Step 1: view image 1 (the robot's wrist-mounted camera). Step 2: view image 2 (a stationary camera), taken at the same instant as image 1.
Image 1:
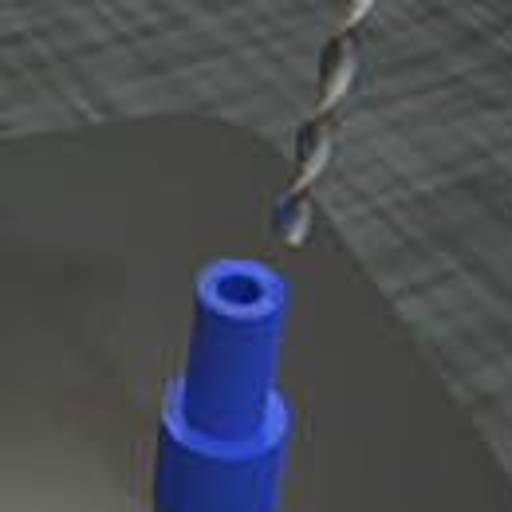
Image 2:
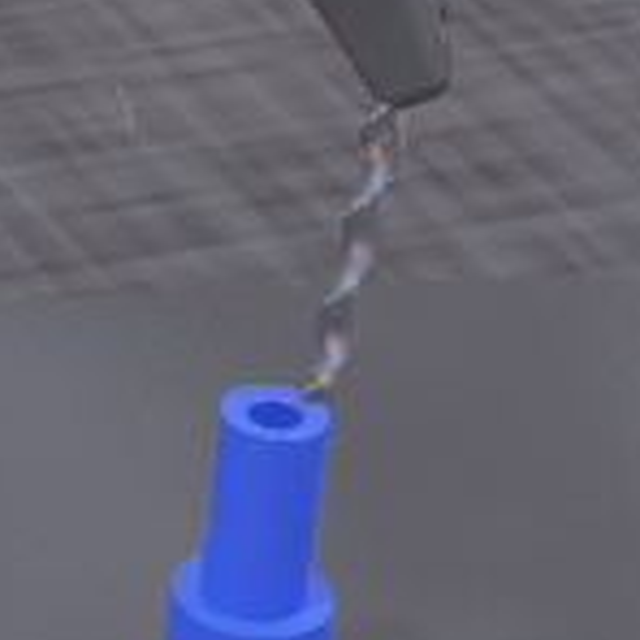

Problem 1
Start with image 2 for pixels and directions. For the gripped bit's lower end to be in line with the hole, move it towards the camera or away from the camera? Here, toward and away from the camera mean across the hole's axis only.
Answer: Away
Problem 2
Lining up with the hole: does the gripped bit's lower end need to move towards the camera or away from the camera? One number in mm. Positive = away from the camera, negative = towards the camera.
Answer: 3.9
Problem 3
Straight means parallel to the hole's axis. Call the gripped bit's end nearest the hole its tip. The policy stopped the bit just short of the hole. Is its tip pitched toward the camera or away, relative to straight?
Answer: Its tip is pitched away from the camera.
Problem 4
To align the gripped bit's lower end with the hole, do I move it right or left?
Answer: Left
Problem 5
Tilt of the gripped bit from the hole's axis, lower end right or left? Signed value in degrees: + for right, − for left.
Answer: -5
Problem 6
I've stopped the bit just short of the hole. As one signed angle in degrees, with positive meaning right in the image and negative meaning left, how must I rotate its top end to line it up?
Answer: -5°
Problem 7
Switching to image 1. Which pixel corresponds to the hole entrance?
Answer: (239, 288)
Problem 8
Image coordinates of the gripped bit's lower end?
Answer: (286, 234)
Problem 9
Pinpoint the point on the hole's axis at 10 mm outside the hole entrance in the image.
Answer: (251, 201)
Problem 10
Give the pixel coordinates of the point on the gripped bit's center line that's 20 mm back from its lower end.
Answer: (343, 44)
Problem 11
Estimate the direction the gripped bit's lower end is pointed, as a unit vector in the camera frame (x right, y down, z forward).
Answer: [-0.18, 0.88, 0.45]
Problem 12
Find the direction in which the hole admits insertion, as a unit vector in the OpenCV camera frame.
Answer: [-0.03, 0.85, 0.53]
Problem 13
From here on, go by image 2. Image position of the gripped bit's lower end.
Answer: (318, 395)
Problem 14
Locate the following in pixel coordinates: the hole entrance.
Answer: (275, 412)
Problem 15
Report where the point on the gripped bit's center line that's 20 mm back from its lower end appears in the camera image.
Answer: (373, 175)
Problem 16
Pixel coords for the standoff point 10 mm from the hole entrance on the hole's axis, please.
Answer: (290, 292)
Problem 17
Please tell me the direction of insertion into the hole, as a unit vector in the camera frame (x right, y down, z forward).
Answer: [-0.07, 0.91, 0.41]
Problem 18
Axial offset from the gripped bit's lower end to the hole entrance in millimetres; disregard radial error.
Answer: 4.2 mm
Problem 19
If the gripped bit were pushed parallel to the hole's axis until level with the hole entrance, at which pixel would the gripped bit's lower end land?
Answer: (311, 446)
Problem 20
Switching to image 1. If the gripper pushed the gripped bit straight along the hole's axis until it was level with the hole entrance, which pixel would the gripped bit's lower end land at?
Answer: (280, 269)
